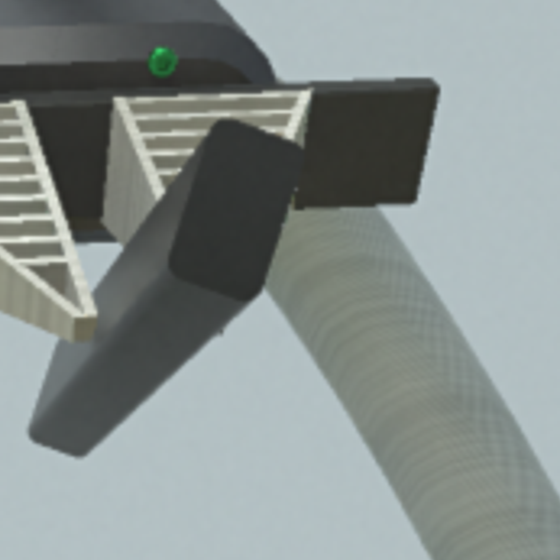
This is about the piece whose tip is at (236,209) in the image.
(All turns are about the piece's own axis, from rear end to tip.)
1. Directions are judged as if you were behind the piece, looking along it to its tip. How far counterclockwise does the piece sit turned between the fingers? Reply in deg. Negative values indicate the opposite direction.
23
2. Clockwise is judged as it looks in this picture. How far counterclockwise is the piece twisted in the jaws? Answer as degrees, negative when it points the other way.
-23
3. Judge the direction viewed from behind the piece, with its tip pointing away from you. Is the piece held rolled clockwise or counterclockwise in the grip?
counterclockwise
